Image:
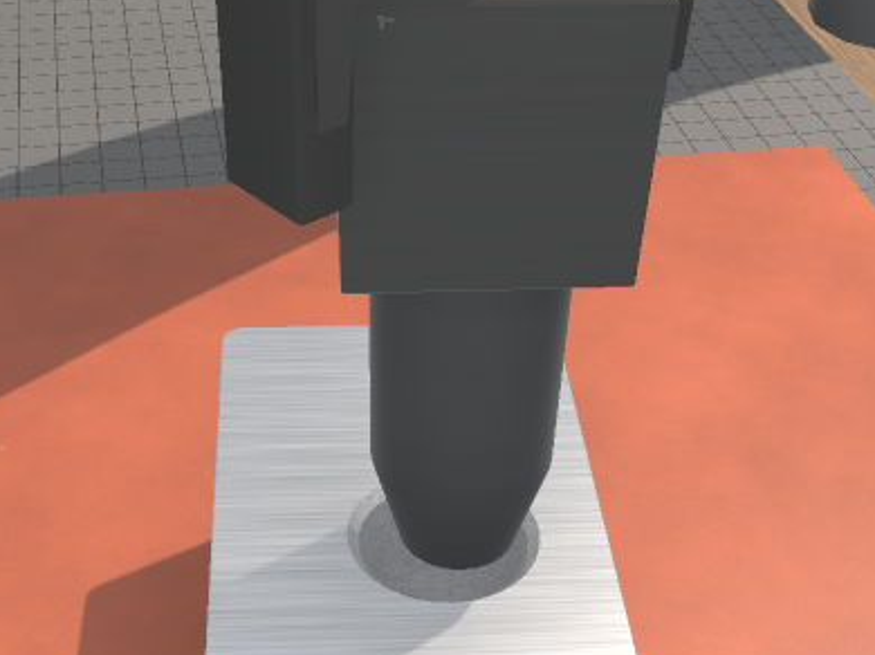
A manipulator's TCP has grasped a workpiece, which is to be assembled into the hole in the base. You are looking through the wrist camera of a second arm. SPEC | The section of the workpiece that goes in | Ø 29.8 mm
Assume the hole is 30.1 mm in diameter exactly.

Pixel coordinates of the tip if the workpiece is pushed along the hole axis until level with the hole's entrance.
(455, 542)
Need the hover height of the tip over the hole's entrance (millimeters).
3.4 mm
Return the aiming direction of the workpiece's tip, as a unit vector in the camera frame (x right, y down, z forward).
[-0.02, 0.69, 0.73]
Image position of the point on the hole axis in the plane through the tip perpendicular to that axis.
(444, 519)
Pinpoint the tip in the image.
(456, 528)
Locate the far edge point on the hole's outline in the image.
(447, 477)
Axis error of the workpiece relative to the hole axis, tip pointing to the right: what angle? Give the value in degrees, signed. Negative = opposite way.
1
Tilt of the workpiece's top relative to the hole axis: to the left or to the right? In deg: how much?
left, 1 deg
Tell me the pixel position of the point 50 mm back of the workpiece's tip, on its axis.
(470, 280)
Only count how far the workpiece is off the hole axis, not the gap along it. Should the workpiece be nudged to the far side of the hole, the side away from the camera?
Yes
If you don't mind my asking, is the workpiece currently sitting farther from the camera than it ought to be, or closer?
closer
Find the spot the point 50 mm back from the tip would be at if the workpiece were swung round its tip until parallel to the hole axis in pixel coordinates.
(475, 278)
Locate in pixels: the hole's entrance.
(443, 533)
